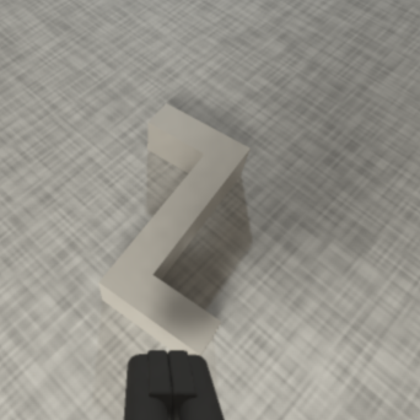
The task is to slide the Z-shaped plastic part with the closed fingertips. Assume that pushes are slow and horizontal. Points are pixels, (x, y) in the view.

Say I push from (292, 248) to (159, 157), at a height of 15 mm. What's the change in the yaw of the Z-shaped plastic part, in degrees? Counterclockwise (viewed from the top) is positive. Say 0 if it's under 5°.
36
